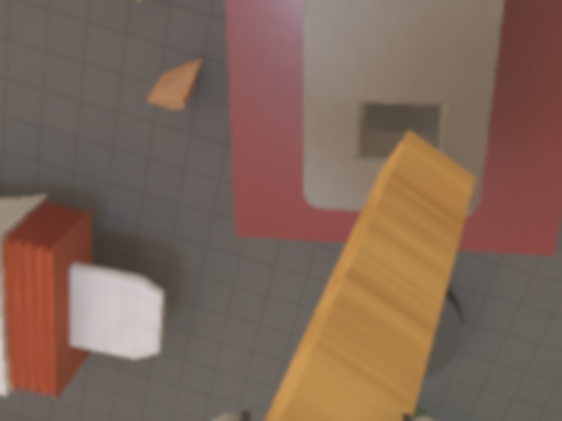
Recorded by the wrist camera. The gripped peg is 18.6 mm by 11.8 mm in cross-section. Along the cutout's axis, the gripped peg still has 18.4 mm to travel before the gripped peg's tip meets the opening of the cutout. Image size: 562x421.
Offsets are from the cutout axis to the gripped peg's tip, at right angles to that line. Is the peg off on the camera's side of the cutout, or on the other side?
the other side
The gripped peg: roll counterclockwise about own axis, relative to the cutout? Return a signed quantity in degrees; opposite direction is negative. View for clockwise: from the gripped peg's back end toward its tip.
-31.2
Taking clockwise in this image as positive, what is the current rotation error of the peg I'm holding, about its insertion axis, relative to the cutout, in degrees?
+31.2°
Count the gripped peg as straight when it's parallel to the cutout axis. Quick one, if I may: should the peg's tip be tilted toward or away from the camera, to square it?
Away
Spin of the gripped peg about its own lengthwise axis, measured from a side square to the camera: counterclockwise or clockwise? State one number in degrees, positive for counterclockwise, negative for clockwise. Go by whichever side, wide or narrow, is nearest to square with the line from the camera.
-16.6
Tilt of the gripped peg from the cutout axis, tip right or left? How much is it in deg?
right, 7.4°
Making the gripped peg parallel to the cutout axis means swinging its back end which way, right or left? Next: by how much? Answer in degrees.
right, 7.4°
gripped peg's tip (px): [427, 173]
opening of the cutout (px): [399, 132]
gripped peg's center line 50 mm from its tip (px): [386, 288]
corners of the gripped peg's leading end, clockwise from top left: [409, 130], [475, 177], [445, 214], [381, 170]
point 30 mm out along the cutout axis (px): [393, 170]
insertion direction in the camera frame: [0.12, -0.54, 0.83]
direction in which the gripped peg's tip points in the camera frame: [0.25, -0.63, 0.74]
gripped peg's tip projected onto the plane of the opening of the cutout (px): [429, 150]
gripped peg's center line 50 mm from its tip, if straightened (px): [423, 261]
